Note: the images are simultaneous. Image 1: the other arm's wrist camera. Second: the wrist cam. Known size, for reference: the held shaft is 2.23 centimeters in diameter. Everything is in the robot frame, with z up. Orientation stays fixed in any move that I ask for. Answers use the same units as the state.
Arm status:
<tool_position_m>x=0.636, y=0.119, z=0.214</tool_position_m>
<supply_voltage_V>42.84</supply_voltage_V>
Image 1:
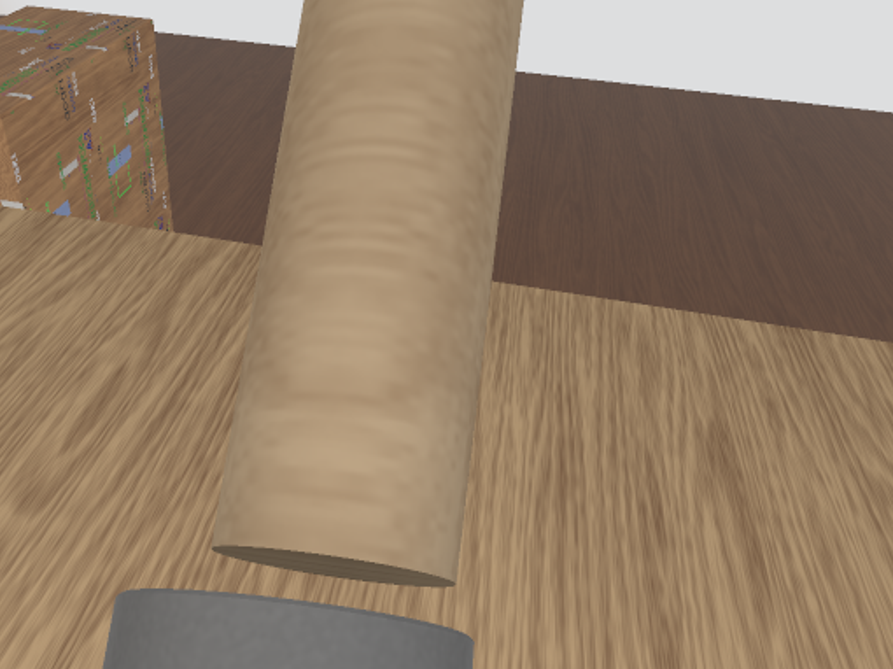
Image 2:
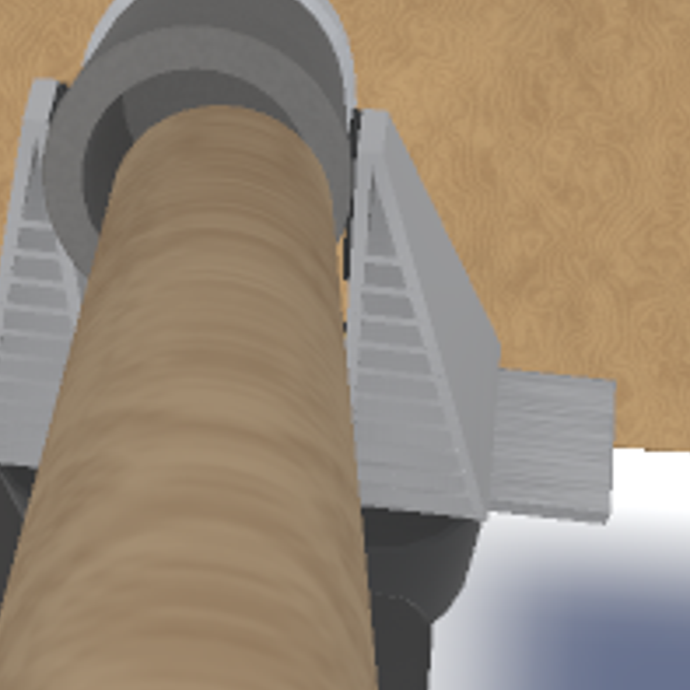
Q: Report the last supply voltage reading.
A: 42.84 V

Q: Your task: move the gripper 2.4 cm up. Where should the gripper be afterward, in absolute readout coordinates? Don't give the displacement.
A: x=0.636, y=0.119, z=0.238
